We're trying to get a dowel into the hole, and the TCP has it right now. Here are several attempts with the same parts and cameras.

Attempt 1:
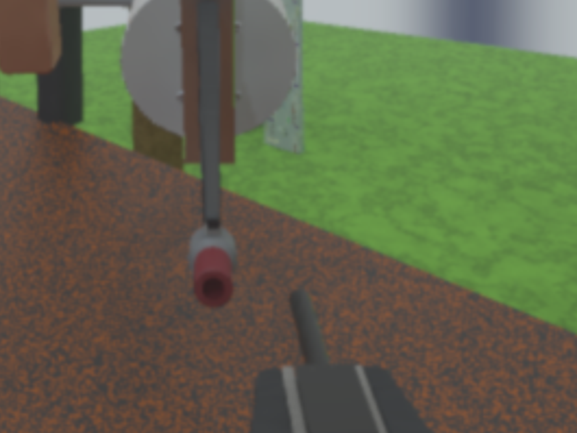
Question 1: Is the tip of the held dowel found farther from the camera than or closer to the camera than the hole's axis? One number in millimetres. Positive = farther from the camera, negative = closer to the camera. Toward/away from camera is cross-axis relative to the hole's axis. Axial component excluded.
5.2
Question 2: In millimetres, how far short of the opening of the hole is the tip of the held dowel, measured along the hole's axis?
0.2 mm

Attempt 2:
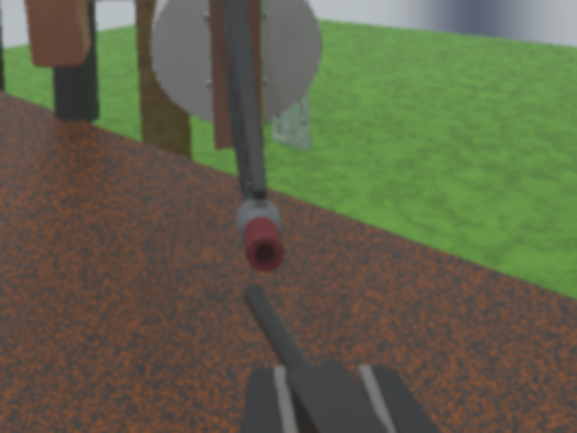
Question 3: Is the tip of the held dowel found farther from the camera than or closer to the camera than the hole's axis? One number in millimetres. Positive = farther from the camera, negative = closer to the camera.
3.9
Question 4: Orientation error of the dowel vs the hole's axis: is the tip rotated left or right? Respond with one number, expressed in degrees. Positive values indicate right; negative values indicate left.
-14
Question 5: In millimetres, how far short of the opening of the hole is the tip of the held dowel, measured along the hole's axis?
11.5 mm
